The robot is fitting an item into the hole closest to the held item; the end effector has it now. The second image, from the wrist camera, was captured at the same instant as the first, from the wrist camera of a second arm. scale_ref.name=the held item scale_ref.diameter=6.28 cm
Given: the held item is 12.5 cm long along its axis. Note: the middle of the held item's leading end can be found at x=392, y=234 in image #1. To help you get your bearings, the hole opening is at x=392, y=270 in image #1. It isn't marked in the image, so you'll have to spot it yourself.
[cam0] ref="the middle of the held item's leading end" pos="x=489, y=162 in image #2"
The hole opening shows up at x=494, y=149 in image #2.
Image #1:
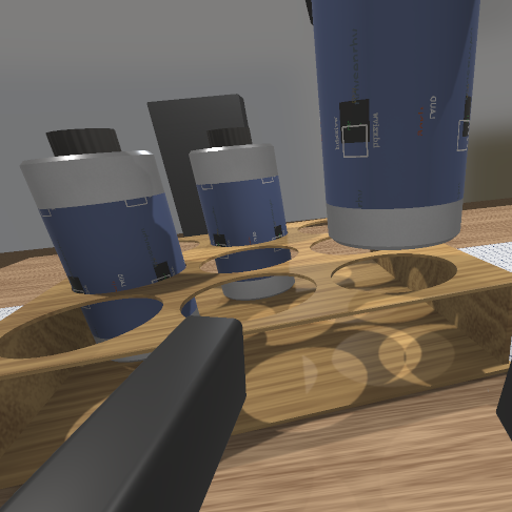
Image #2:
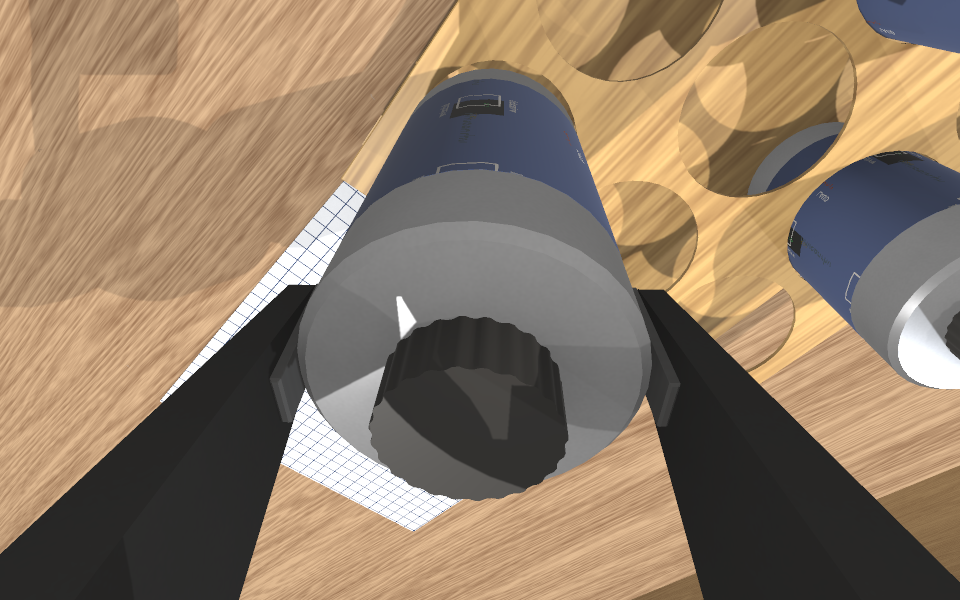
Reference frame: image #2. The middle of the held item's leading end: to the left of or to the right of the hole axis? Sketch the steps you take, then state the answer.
Leading end at x=489, y=162, hole at x=494, y=149
Gap along the axis ≈ 19.3 mm
Pushed straight in, it lands at x=489, y=145
Its miss has a component of 5.1 px left
Scale that way ≈ 2.58 px/mm
Offset = 5.1 / 2.58 = 2.0 mm
=> Left
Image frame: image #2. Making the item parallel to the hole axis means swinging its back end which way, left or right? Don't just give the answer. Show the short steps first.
Leading end at x=489, y=162
50 mm back along its center line: x=484, y=225
If it were straight, that would be at x=492, y=223
The difference has a component of 7.5 px left
At about 3.62 px/mm, that's 7.5 / 3.62 = 2.1 mm
Its back end leans asin(2.1 / 50) = 2° that way, so its leading end points right
=> Right
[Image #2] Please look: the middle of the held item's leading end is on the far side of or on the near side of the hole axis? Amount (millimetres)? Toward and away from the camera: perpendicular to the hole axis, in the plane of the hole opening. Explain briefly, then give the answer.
Image #2: leading end at x=489, y=162, hole at x=494, y=149
Image #1: leading end at x=392, y=234, hole at x=392, y=270
Let g be the gap along the axis, d the offset away from image #2's camera, and s the offset to the right in image #2
s ≈ -2.0 mm
In image #2 it looks 4.1 mm out along the axis: 0.31 g + 0.95 d + 0.01 s = 4.1
In image #1 it looks 17.5 mm out along the axis: 0.95 g + 0.27 d + 0.15 s = 17.5
Solving: g = 19.3 mm, d = -2.0 mm
=> 2.0 mm to the near side
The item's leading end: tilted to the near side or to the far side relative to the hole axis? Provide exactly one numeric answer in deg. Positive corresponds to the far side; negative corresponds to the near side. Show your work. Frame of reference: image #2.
Leading end at x=489, y=162
50 mm back along its center line: x=484, y=225
If it were straight, that would be at x=492, y=223
The difference has a component of 1.7 px to the far side
At about 3.29 px/mm, that's 1.7 / 3.29 = 0.5 mm
Its back end leans asin(0.5 / 50) = 1° that way, so its leading end points to the near side
=> -1
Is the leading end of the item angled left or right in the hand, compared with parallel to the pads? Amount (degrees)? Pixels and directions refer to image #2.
2 deg right
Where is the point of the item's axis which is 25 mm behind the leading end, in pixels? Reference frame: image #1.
x=393, y=179
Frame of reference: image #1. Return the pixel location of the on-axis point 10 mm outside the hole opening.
x=391, y=251
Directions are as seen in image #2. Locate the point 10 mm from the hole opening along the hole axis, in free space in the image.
x=494, y=158
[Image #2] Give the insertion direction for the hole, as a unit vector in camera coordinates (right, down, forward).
[0.00, -0.56, 0.83]
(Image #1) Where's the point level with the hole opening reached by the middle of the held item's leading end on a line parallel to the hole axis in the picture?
x=394, y=271
